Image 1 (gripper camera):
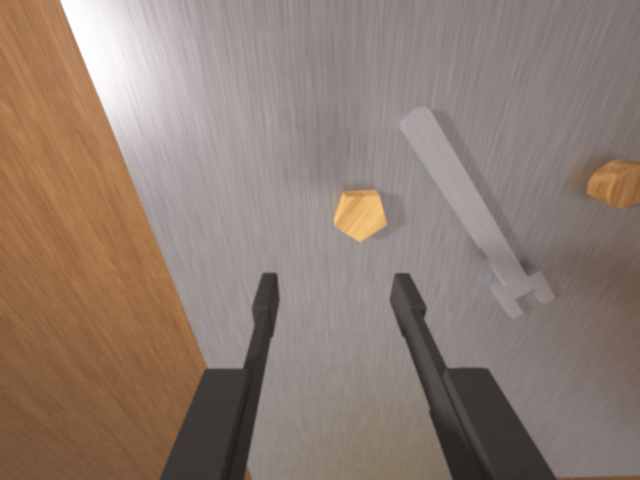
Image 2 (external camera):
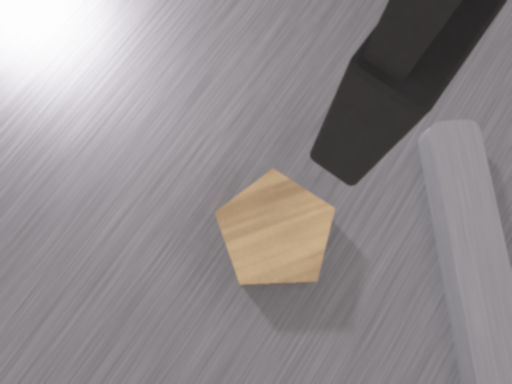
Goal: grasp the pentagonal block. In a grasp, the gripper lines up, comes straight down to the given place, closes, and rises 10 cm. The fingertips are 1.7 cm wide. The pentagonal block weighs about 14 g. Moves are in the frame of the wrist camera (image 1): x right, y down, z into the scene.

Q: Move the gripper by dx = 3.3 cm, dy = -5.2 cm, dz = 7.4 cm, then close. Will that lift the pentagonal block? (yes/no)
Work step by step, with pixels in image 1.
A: Open fingertips: [332, 209] and [406, 209]
Their height above the table: 3.0 cm
Way in: clear.
Between the pads: nothing. They close 1.4 cm short of it.
Answer: no

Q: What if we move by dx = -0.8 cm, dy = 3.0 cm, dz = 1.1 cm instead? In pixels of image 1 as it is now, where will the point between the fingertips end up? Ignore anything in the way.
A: [320, 333]

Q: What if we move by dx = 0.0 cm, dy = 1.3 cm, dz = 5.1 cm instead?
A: [331, 292]

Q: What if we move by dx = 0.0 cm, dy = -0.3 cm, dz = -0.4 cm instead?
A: [335, 283]

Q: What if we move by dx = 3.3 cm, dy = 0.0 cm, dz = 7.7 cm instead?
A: [368, 270]
